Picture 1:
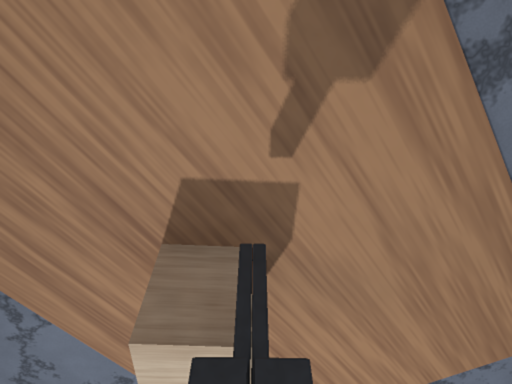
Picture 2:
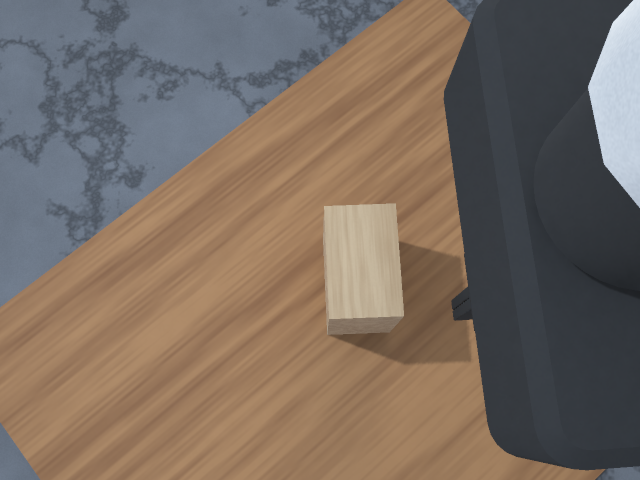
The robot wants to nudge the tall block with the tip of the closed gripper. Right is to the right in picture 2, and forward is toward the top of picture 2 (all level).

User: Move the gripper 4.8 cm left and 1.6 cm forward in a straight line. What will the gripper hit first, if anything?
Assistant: The tall block
